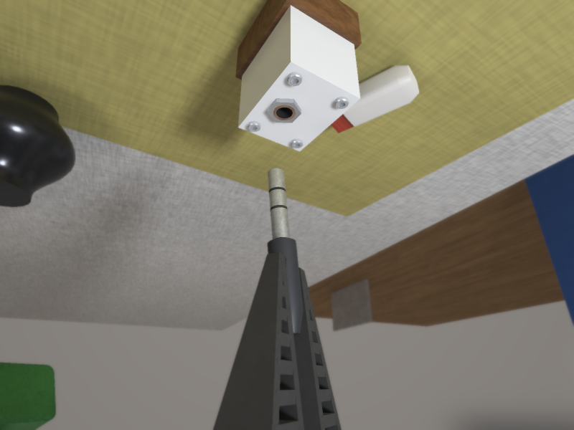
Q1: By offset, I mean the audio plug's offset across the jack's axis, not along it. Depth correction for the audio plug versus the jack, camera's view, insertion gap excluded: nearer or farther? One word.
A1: farther
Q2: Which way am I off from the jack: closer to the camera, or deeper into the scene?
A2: Closer to the camera.
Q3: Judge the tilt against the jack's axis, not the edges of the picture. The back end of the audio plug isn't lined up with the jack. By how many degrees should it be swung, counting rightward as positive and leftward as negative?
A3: -5°
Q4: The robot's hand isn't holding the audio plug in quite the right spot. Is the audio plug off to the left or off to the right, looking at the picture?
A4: It's off to the left.
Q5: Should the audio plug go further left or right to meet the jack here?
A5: right
